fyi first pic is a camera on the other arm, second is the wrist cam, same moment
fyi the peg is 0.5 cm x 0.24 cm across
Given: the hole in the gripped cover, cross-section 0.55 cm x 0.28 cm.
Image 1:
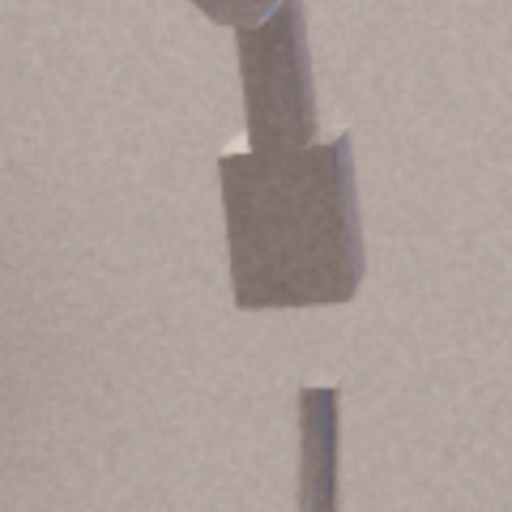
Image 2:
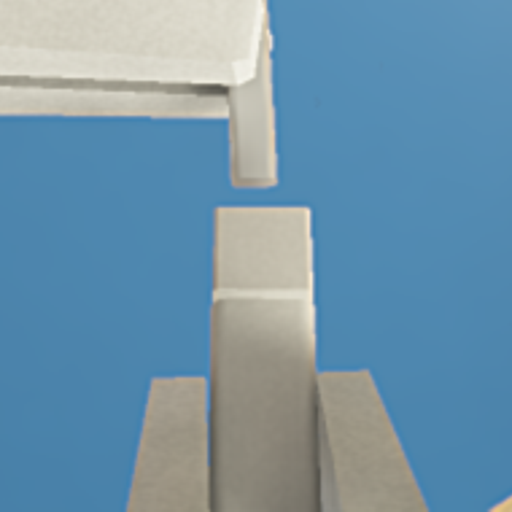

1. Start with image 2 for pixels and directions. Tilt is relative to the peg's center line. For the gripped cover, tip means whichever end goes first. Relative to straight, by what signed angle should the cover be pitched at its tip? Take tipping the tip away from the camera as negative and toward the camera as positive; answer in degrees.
+8°
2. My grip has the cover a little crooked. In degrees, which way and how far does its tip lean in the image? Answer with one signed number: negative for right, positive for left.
-2°
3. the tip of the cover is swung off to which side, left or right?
right
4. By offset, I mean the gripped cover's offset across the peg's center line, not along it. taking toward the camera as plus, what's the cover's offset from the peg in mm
+1 mm
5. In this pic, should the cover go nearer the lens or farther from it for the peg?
Farther
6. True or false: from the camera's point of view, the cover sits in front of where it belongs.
True
